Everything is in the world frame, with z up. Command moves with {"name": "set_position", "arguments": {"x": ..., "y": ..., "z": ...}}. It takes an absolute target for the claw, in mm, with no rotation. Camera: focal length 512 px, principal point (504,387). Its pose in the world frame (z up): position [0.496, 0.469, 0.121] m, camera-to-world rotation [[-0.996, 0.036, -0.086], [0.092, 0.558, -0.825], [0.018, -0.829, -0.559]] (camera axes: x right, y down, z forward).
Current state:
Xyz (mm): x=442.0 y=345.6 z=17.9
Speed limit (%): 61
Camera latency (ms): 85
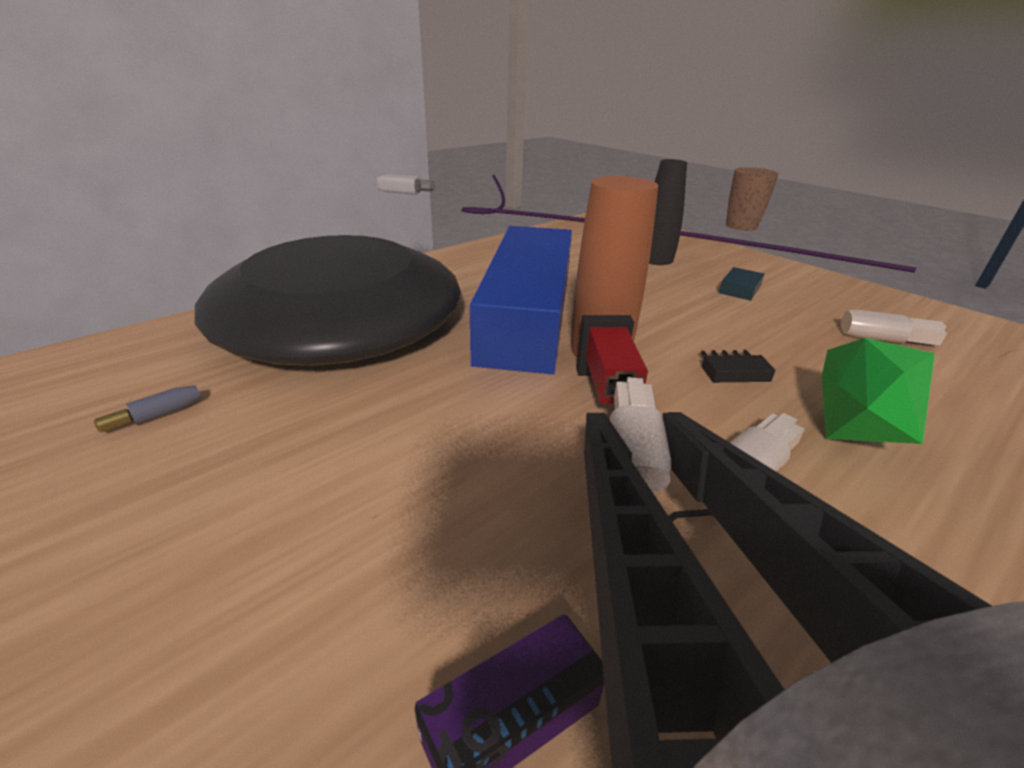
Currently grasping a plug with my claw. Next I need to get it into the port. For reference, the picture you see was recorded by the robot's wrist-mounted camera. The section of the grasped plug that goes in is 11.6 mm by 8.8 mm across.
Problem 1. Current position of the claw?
x=442.0 y=345.6 z=17.9
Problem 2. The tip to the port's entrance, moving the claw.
{"name": "set_position", "arguments": {"x": 441.3, "y": 335.4, "z": 12.6}}
